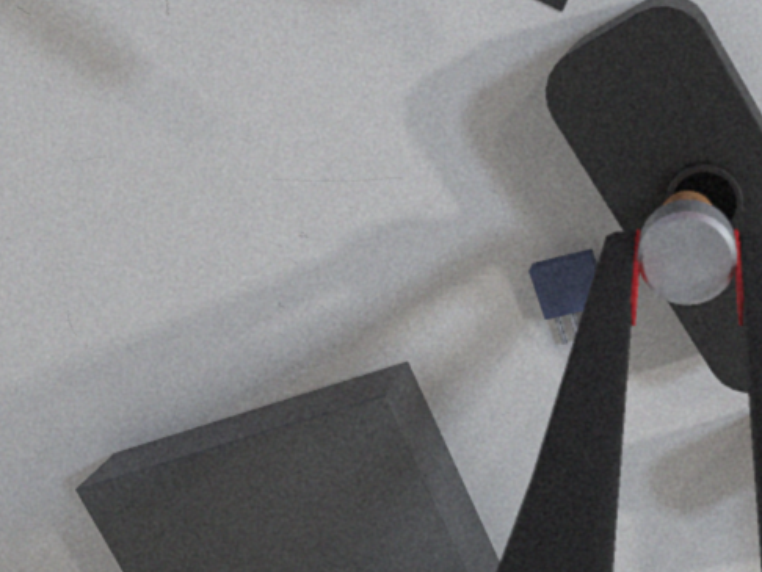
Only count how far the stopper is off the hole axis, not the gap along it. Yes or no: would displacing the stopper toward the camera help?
Yes
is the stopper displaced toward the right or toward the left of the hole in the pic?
toward the left
